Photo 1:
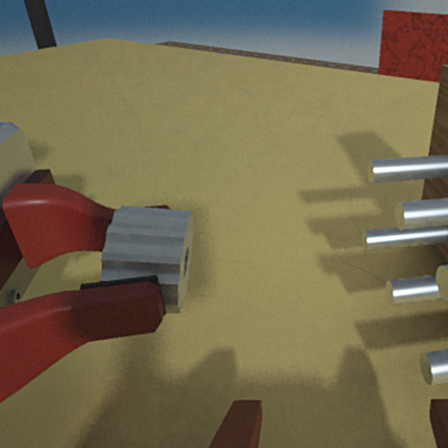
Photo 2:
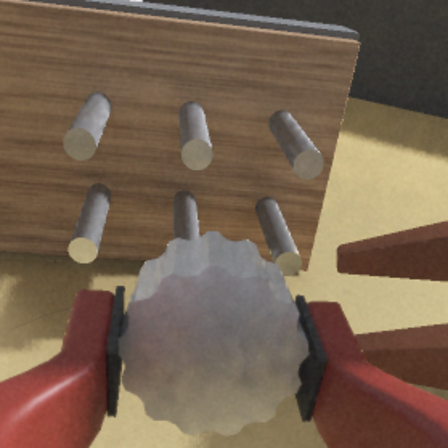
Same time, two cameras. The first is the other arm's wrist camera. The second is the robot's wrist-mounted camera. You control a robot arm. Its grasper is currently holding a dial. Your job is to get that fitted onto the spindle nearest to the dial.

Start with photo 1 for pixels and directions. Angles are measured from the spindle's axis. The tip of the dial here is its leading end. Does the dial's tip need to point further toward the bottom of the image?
No

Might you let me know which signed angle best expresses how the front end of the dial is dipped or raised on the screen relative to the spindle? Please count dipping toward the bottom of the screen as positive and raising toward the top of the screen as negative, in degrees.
+9.8°

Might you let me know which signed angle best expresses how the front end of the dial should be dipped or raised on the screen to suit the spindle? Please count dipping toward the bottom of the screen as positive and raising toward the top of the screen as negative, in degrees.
-9.8°

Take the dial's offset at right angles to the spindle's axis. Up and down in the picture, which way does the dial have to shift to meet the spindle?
Up

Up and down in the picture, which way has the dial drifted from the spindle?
Down

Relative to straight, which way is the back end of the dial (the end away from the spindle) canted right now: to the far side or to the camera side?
Camera side

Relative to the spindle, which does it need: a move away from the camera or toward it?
toward

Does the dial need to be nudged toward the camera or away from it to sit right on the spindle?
Toward it

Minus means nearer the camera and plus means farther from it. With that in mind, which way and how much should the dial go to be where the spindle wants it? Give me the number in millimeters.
-5 mm
